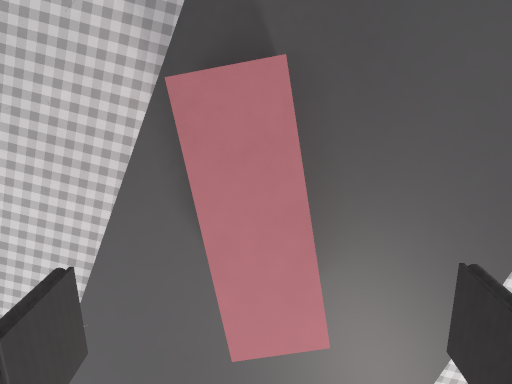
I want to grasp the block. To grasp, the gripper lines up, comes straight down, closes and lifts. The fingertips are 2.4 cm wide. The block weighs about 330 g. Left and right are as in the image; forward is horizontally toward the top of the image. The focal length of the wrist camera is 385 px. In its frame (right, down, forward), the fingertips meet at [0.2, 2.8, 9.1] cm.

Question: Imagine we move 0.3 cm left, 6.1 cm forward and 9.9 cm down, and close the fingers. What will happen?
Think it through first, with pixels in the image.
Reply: Open fingertips: [157, 61] and [357, 57]
Their height above the table: 3.3 cm
Way in: clear.
The fingers overlap it by 2.9 cm from their tips.
Width at the pads: 4.6 cm
Once gripped, the pads press on it head-on.
Weight: about 330 g
Center of mass: [256, 203], 6.3 cm horizontally from the middle of where it's gripped
The pads can hold that.
Answer: It's held firmly, and lifts cleanly.

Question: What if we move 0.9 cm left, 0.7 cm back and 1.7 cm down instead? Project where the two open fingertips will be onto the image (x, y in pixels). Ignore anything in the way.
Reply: [81, 298] and [389, 296]
